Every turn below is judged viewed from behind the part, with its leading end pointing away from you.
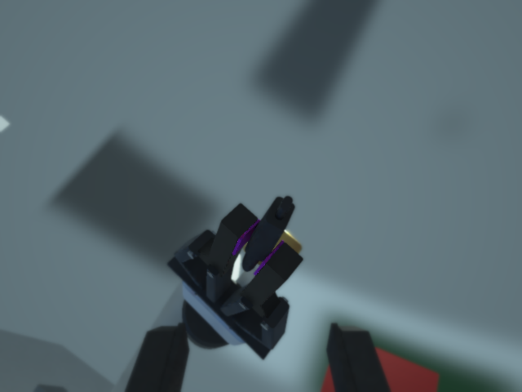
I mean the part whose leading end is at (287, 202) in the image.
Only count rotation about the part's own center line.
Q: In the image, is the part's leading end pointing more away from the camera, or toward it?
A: Toward
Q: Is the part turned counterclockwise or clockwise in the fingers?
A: Clockwise
